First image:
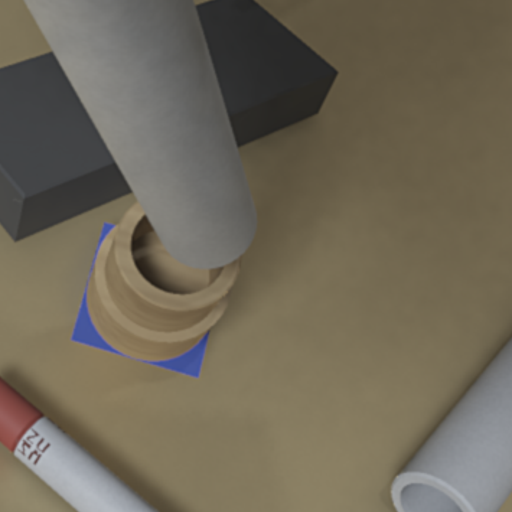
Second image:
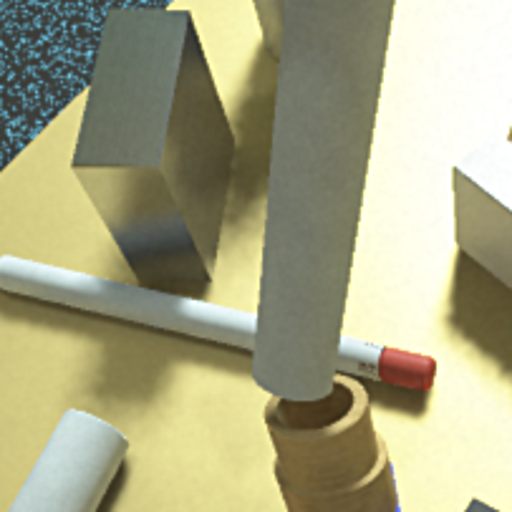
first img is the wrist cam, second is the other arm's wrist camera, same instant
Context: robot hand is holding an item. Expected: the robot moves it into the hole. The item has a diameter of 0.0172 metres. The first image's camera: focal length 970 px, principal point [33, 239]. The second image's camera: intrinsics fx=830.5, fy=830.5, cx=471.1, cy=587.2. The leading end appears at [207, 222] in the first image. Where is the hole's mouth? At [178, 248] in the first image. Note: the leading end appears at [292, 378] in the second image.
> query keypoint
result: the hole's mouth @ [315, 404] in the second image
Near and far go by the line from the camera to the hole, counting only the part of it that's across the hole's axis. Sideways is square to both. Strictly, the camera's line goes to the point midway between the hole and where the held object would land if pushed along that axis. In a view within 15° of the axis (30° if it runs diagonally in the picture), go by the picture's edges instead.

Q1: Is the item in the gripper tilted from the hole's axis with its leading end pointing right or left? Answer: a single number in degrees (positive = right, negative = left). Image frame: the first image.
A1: 19

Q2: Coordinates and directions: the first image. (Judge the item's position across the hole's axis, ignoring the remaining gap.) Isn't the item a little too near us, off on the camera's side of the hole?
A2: No

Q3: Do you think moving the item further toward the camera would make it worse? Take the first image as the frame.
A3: No
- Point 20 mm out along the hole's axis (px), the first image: [201, 208]
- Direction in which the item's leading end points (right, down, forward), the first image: [0.31, 0.35, 0.88]
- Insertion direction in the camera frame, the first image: [-0.05, 0.34, 0.94]
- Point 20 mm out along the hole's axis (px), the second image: [293, 326]
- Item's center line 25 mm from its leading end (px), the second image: [307, 266]
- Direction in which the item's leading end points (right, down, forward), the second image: [-0.25, 0.71, 0.65]
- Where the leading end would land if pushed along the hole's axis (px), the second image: [303, 413]
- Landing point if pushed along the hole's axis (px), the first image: [196, 240]
